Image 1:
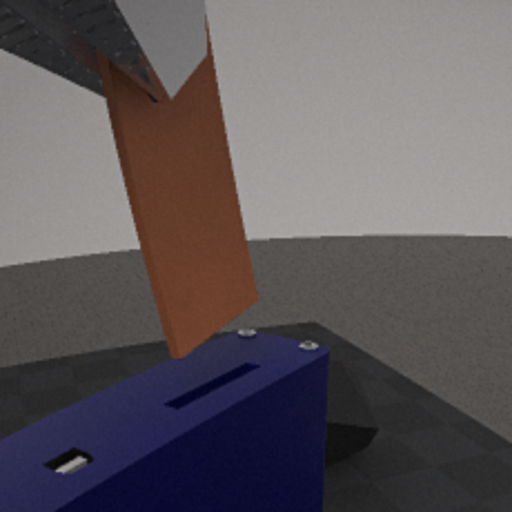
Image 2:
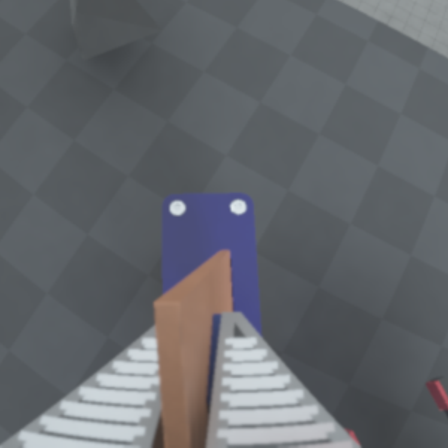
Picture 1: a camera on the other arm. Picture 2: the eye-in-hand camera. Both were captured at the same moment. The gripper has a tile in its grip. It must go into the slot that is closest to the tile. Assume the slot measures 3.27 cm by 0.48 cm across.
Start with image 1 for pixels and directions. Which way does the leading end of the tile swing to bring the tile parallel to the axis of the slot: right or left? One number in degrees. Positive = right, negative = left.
-12

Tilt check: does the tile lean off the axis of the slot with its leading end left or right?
right

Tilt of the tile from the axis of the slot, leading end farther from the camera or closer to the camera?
farther

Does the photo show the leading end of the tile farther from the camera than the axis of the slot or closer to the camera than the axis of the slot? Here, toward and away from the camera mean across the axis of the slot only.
farther

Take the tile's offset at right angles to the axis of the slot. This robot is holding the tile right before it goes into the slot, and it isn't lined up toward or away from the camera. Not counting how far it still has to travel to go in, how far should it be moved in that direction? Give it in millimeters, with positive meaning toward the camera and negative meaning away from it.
+1.2 mm
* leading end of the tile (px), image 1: (217, 327)
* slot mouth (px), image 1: (215, 383)
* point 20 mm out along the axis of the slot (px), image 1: (213, 303)
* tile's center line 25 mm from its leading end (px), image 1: (193, 226)
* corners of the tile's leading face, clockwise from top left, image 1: (171, 358), (250, 300), (259, 300), (181, 359)
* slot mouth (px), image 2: (226, 305)
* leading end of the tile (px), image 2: (227, 299)
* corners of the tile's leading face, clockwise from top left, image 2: (220, 250), (229, 250), (234, 345), (225, 346)
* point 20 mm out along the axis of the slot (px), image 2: (228, 302)
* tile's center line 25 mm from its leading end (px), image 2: (221, 314)
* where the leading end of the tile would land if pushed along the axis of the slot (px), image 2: (225, 301)
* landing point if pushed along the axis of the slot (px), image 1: (218, 381)

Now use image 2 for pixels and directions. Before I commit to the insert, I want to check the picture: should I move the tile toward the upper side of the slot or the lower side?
Move it toward the lower side in the picture.

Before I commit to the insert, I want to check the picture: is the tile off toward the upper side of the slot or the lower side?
It's off toward the upper side in the picture.
